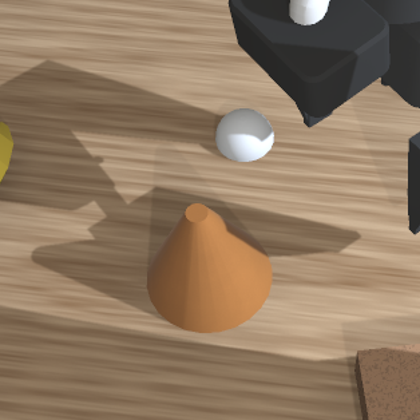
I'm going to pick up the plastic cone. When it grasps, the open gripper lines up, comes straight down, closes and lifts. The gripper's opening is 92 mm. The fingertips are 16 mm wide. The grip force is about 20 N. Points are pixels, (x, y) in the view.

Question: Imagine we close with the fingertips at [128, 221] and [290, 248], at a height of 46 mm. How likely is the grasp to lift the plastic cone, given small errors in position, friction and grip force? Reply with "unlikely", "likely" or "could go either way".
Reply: could go either way
